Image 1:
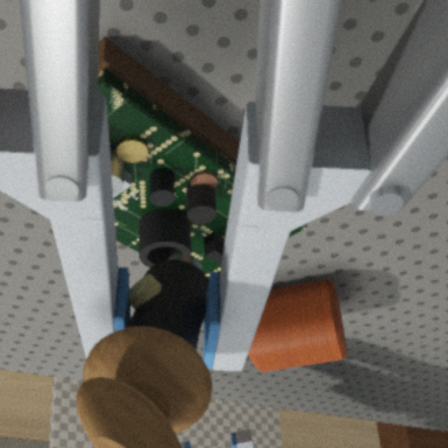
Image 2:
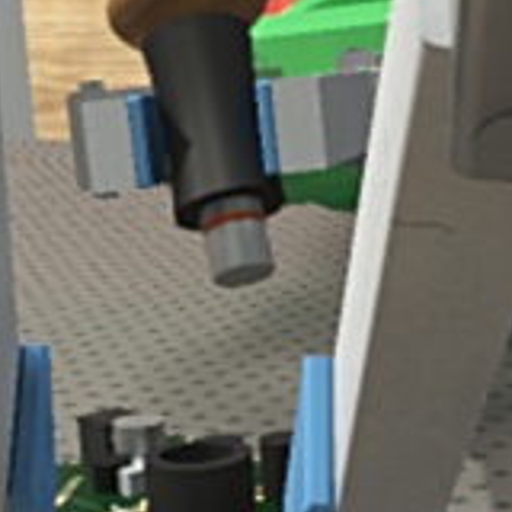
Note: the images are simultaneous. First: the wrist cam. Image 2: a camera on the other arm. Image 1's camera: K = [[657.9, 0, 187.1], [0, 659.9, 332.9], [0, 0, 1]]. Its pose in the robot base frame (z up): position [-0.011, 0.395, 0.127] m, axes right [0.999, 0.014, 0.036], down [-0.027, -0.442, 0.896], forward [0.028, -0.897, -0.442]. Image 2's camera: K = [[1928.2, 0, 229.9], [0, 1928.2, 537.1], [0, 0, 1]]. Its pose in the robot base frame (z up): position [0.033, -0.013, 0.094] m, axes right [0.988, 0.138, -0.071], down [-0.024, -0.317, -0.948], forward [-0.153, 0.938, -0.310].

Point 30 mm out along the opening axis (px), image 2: (179, 231)
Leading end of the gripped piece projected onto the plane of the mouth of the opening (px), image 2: (252, 406)
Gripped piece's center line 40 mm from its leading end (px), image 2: (192, 22)
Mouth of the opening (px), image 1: (165, 256)
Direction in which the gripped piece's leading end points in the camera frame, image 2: [0.19, 0.96, -0.20]
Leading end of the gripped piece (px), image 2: (243, 276)
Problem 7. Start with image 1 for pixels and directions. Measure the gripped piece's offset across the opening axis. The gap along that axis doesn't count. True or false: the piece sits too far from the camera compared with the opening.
False
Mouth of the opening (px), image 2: (197, 453)
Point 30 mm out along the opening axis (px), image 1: (167, 352)
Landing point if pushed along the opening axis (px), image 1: (181, 204)
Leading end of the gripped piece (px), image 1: (184, 269)
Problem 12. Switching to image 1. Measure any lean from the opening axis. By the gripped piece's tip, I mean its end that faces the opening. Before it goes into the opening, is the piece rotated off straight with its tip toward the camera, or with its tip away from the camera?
It's rotated with its tip away from the camera.
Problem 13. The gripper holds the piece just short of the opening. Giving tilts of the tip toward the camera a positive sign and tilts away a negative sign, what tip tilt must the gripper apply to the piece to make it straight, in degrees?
+29°
